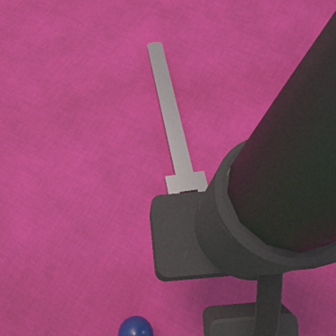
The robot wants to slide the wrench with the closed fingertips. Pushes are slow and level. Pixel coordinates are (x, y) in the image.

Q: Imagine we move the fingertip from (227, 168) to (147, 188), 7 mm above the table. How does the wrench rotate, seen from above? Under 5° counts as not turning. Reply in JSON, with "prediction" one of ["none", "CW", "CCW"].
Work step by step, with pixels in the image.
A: In the image, it goes mostly left.
The center of mass is at (172, 127).
The push's line passes below the center of mass.
Pushing left, below the center of mass, turns it clockwise.
Answer: {"prediction": "CW"}
